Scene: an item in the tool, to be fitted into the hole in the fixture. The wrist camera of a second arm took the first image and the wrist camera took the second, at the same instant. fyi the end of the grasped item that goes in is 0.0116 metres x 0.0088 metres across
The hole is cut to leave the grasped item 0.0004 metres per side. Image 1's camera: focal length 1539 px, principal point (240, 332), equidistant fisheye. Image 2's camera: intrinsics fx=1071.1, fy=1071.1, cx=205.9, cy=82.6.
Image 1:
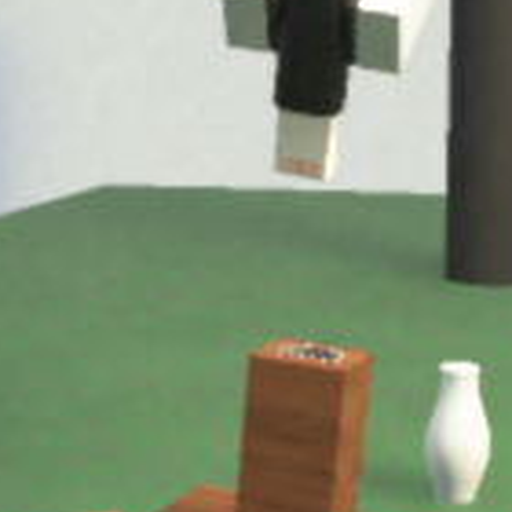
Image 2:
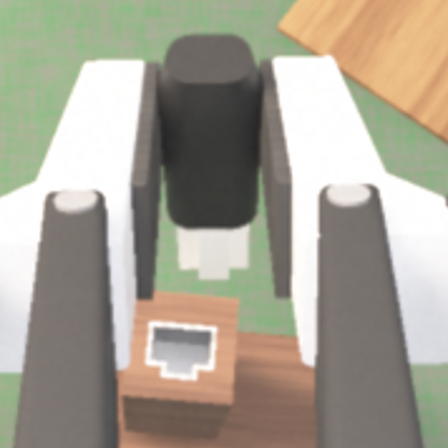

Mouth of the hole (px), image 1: (312, 353)
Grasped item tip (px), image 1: (303, 171)
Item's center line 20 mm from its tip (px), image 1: (311, 83)
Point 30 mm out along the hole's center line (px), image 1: (325, 220)
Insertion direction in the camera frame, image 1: [-0.08, 0.97, 0.21]
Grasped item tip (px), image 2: (213, 252)
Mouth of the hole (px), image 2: (181, 345)
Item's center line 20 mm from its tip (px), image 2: (211, 183)
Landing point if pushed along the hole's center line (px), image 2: (201, 309)
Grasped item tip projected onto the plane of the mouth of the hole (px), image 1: (285, 357)
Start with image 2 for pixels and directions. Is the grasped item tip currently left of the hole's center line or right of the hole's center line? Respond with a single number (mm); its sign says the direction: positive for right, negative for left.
4.2
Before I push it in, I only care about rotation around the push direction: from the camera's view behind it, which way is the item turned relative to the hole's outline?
Counterclockwise
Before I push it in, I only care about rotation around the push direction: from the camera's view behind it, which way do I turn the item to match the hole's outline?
Clockwise
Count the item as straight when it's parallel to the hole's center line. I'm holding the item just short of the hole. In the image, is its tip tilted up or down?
Down
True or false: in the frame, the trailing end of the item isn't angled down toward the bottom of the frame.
True
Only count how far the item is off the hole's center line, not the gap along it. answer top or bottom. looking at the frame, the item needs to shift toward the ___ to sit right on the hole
bottom
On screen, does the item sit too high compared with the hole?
Yes
